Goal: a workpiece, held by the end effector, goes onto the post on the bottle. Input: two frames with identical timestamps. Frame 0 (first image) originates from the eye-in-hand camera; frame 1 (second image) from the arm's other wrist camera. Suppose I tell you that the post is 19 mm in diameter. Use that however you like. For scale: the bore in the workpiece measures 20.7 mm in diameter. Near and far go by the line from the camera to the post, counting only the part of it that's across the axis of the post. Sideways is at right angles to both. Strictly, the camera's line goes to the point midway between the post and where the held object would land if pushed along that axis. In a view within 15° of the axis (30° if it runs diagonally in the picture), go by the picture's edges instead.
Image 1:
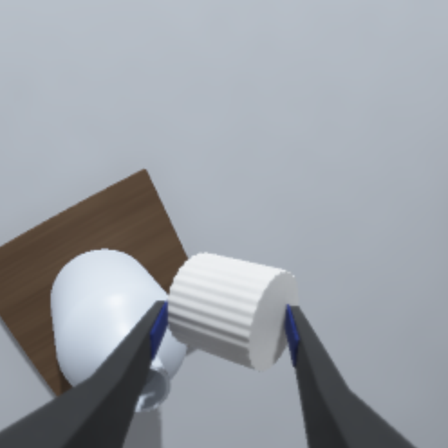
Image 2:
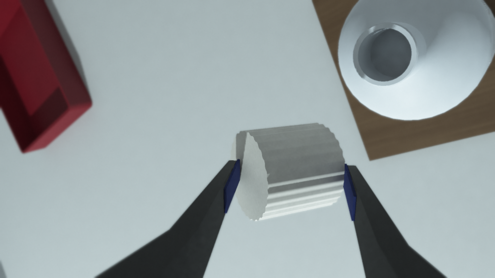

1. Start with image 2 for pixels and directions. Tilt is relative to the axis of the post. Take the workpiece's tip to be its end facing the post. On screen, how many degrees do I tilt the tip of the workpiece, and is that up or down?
18°, up
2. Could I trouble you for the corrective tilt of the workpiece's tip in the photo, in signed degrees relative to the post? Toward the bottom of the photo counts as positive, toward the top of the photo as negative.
-18°
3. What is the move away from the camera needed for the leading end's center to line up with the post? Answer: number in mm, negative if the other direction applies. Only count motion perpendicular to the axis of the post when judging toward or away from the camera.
-31
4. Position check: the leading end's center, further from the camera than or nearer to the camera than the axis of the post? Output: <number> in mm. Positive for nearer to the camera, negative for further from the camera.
-31
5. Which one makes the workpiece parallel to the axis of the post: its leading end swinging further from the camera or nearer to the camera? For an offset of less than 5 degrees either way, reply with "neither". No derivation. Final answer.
further
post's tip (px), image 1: (143, 389)
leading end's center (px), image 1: (197, 298)
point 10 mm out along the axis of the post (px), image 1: (151, 405)
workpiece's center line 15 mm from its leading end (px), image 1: (241, 312)
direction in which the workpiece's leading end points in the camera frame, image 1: [-0.77, -0.20, 0.61]
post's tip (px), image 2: (383, 55)
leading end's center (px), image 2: (319, 164)
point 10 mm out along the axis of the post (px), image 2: (374, 57)
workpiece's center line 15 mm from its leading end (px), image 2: (277, 170)
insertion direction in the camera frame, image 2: [0.55, -0.24, 0.80]
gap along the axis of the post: 11 mm
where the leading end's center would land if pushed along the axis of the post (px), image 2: (331, 154)
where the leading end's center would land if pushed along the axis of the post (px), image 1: (184, 287)
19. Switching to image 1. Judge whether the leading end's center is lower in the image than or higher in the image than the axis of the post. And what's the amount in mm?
34 mm higher
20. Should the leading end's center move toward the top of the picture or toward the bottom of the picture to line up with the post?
down
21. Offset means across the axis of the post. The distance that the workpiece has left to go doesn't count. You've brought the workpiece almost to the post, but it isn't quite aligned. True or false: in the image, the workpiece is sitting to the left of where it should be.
False
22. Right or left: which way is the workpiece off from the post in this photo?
It's off to the right.
